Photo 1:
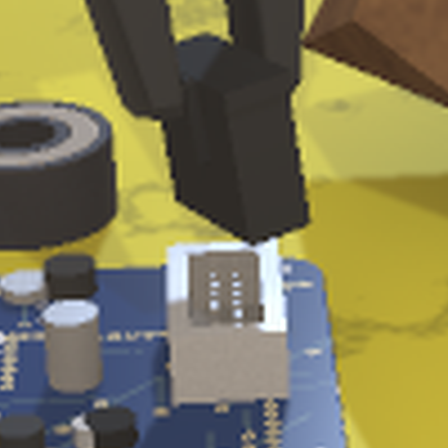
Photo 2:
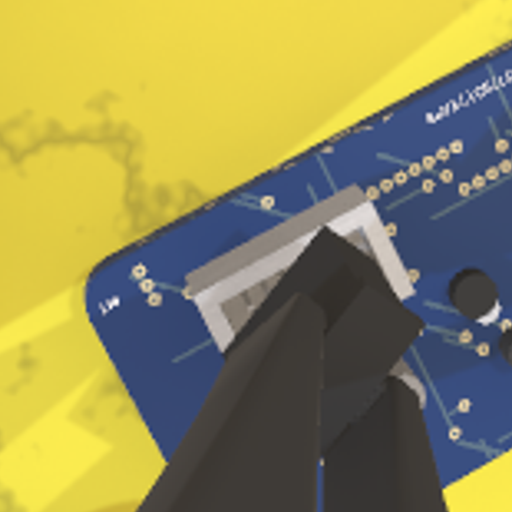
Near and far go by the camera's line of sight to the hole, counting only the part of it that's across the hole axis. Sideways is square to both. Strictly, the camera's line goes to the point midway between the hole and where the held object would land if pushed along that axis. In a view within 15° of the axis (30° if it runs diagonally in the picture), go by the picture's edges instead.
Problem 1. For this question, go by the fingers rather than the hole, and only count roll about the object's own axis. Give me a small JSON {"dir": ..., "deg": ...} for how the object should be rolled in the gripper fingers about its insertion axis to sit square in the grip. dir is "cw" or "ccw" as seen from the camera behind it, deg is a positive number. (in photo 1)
{"dir": "cw", "deg": 6}
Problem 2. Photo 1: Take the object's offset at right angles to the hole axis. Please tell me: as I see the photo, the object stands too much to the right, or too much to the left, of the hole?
Too much to the right
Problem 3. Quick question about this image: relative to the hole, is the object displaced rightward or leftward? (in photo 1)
It's displaced rightward.
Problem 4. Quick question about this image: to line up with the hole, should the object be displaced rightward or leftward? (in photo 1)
It should be displaced leftward.
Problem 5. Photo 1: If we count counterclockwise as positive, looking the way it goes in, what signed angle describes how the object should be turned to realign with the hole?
-26°
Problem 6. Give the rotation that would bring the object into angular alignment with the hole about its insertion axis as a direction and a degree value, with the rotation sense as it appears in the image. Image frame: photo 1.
clockwise 26 deg
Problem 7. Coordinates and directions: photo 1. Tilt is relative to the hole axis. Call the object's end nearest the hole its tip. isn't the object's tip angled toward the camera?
yes
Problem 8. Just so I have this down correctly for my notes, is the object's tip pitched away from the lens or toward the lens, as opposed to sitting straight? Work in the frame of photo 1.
Toward
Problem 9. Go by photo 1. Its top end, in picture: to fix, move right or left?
right
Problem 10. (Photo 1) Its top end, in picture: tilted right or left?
left
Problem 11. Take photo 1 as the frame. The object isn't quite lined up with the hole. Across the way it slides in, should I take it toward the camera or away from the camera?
toward
